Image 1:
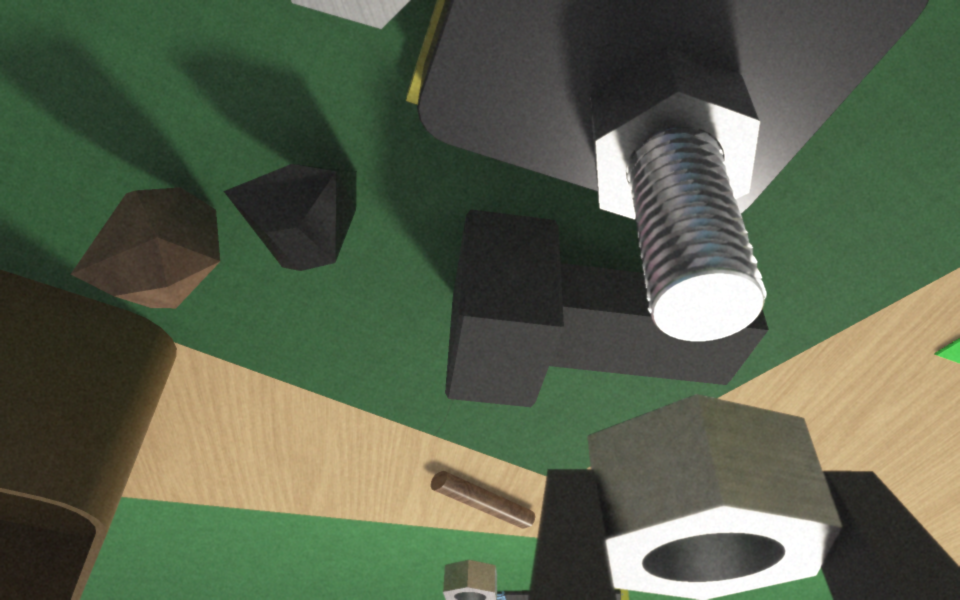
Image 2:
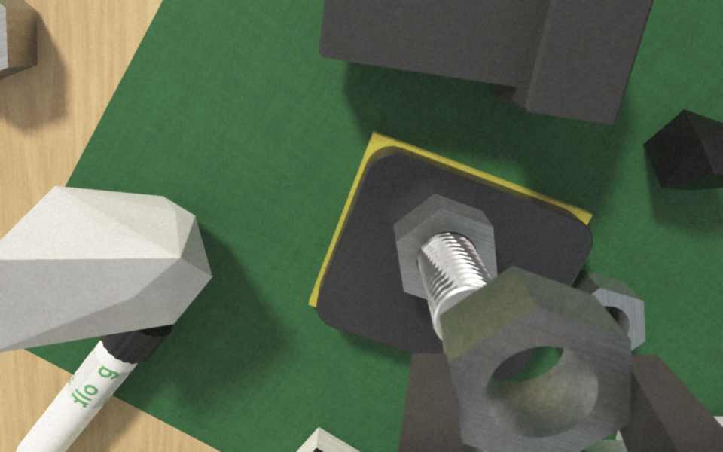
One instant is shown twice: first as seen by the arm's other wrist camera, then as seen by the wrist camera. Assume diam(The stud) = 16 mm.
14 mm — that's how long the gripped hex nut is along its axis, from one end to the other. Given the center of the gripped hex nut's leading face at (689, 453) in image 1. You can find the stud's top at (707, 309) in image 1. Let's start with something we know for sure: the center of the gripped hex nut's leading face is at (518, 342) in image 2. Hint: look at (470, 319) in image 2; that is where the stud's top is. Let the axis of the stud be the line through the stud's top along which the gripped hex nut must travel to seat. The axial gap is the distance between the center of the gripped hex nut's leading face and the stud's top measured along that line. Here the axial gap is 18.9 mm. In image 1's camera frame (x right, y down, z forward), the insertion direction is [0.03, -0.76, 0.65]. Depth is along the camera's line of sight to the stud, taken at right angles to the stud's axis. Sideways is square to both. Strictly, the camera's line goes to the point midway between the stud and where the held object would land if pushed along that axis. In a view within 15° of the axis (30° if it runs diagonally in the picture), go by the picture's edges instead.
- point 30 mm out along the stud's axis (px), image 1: (755, 516)
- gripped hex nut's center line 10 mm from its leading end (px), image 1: (705, 529)
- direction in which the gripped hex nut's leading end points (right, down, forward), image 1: [0.00, -0.76, 0.65]
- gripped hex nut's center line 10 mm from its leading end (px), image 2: (534, 378)
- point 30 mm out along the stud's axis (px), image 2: (507, 417)
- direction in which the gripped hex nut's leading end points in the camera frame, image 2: [0.03, -0.35, 0.94]
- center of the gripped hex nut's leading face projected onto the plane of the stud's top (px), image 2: (492, 291)
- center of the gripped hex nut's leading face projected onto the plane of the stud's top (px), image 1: (668, 337)
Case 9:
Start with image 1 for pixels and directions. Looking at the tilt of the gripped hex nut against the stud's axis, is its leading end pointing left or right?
left
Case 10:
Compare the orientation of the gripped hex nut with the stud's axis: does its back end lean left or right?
right
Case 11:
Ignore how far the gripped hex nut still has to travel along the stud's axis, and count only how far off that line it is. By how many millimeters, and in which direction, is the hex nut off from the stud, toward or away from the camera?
4.9 mm away from the camera
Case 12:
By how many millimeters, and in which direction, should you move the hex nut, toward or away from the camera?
4.9 mm toward the camera
